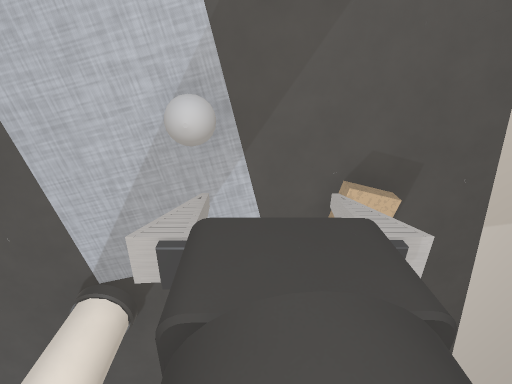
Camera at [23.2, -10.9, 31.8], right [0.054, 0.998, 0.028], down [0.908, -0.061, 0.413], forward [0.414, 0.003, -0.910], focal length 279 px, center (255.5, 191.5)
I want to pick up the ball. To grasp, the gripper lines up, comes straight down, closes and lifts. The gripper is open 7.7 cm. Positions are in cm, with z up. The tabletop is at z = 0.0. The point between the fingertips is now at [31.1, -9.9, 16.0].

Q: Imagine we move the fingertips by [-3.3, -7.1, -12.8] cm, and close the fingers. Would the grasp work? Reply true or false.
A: true

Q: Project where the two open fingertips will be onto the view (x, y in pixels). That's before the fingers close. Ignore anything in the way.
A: [150, 118] and [227, 119]
